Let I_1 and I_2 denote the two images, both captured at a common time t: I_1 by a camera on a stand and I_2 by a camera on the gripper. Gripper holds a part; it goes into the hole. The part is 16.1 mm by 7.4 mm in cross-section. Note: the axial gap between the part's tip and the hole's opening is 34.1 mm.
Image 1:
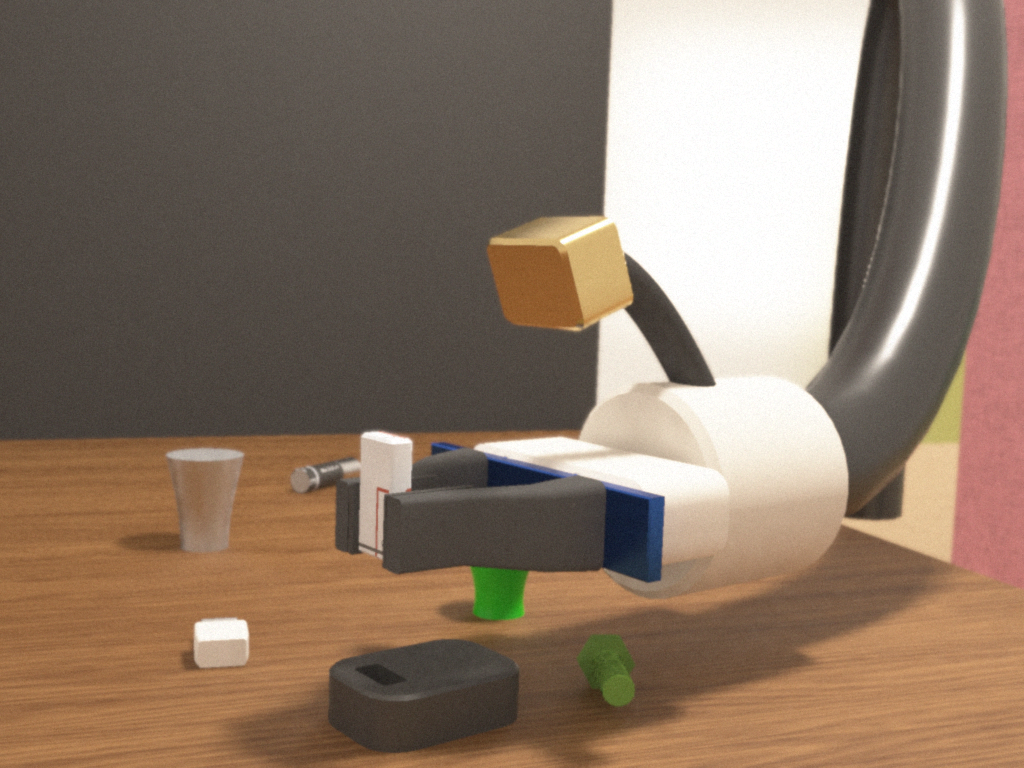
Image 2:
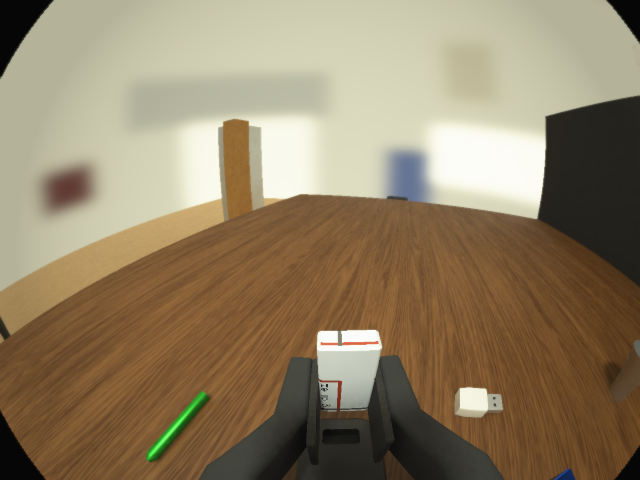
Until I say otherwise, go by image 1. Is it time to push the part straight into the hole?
Yes. It's lined up and straight, so slide it straight in.

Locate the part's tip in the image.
[383, 556]

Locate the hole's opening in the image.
[380, 674]

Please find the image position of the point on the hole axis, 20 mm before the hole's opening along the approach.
[382, 605]

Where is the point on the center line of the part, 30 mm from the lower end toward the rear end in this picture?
[386, 449]

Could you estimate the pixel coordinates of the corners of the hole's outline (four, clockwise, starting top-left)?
[352, 668], [377, 663], [409, 680], [383, 686]

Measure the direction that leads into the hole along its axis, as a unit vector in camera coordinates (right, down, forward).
[-0.03, 0.99, 0.10]

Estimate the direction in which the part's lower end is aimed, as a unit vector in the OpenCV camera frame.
[-0.03, 0.99, 0.10]

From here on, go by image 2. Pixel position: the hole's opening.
[341, 436]

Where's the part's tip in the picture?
[343, 403]

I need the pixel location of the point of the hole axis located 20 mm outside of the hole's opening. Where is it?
[342, 419]

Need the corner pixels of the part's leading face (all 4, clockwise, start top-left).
[323, 397], [363, 396], [365, 409], [323, 410]

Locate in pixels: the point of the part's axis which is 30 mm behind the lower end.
[348, 348]

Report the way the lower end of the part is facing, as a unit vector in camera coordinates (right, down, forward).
[0.00, 0.93, 0.35]

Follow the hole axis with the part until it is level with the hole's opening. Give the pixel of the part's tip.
[340, 436]

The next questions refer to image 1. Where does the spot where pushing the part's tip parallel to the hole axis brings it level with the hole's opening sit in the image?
[380, 674]
